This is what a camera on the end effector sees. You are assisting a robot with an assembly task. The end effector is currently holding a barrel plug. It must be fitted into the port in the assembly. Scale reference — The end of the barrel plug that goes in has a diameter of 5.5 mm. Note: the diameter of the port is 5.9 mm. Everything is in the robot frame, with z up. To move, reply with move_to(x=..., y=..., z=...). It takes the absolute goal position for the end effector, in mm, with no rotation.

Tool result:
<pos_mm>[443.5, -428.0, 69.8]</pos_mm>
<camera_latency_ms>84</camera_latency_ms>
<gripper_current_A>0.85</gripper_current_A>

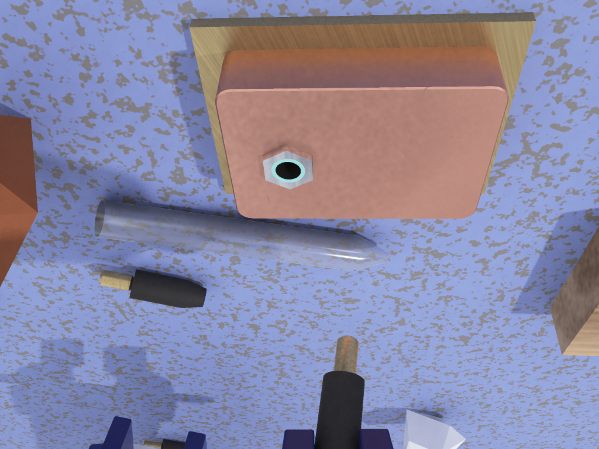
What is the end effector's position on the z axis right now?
69.8
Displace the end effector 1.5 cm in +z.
move_to(x=443.5, y=-428.0, z=84.8)
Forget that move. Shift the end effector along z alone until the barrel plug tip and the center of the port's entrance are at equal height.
move_to(x=443.5, y=-428.0, z=46.4)
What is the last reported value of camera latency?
84 ms
